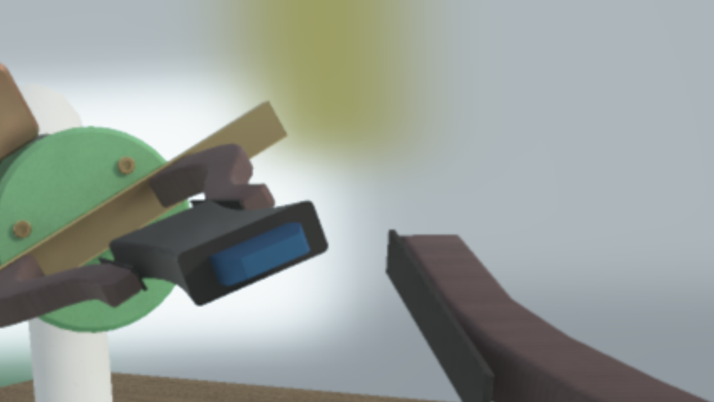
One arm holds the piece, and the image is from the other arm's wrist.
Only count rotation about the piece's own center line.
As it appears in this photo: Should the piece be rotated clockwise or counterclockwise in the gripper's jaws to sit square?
Counterclockwise
